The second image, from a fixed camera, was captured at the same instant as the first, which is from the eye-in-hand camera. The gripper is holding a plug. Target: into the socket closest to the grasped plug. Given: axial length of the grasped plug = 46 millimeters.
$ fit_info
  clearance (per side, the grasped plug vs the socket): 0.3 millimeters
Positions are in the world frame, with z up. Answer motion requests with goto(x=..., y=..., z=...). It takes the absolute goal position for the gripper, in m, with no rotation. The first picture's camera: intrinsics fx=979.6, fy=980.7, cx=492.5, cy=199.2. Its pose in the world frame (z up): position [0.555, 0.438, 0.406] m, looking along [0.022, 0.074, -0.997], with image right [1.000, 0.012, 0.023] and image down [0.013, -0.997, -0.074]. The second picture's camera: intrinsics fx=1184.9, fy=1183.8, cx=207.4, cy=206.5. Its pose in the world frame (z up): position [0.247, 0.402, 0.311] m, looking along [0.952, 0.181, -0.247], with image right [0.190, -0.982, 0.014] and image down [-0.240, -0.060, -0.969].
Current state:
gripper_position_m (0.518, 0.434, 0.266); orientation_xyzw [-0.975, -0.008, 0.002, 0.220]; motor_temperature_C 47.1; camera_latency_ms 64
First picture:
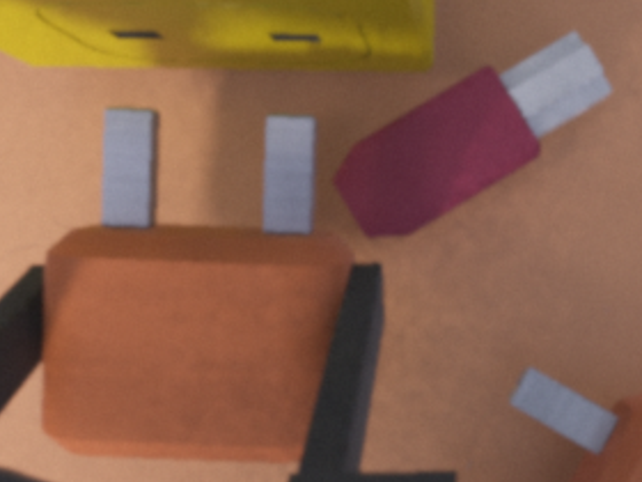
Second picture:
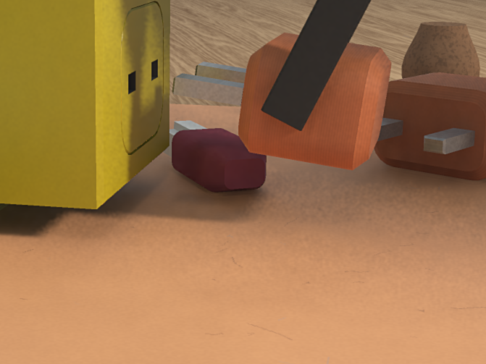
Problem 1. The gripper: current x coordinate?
0.518

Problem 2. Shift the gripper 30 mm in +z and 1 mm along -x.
goto(x=0.517, y=0.434, z=0.296)

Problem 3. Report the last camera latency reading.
64 ms
